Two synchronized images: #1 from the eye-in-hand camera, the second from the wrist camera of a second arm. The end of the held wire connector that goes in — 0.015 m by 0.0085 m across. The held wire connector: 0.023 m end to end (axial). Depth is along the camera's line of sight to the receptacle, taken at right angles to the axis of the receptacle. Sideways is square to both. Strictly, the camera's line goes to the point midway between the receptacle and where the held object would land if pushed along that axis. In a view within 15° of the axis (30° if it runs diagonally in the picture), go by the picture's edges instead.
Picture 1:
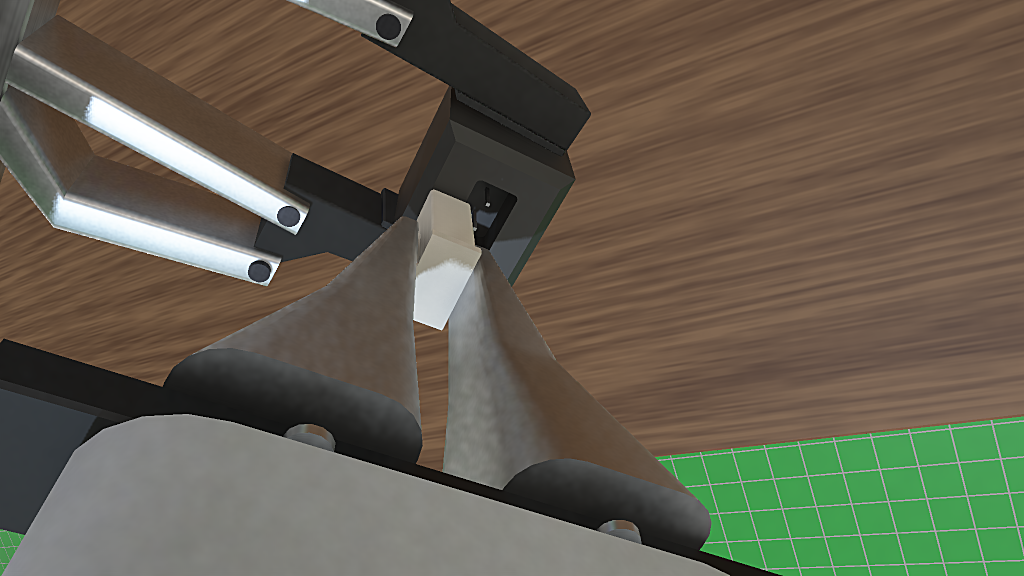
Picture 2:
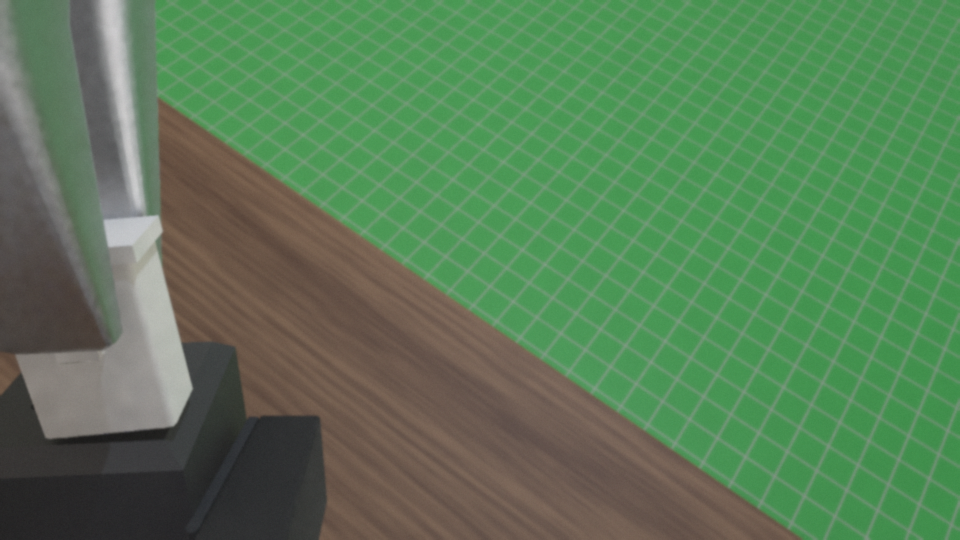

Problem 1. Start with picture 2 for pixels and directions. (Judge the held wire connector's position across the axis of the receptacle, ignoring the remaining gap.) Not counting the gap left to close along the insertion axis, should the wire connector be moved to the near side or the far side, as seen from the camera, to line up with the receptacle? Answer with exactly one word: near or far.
far
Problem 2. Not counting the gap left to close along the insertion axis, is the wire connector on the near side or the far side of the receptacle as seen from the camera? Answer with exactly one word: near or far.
near
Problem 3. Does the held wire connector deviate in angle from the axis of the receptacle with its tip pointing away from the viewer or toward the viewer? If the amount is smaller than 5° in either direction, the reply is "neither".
neither
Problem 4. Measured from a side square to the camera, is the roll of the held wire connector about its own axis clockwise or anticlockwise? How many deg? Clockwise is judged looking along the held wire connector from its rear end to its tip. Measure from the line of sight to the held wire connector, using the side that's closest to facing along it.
26.7° clockwise
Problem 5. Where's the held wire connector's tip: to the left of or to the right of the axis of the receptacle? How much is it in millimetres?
1.2 mm right
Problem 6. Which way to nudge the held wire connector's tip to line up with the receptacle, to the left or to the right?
Left
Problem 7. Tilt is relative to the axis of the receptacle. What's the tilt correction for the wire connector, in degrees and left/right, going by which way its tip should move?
2.4° left
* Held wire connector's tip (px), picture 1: (436, 228)
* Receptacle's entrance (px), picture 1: (481, 220)
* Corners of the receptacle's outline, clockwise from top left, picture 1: (478, 178), (519, 197), (484, 259), (444, 242)
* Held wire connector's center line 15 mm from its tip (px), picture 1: (437, 262)
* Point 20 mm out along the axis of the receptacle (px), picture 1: (483, 269)
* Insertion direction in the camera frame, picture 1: [-0.05, -0.51, 0.86]
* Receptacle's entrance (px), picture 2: (105, 387)
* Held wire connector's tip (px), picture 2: (122, 413)
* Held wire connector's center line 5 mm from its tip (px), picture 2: (112, 378)
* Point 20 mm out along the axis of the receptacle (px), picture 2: (69, 248)
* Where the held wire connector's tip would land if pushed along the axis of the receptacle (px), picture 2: (124, 420)
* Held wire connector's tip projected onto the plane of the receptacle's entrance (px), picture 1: (436, 226)
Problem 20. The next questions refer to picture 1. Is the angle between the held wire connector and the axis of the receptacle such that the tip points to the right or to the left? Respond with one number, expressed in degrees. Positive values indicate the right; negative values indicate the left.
-2.3
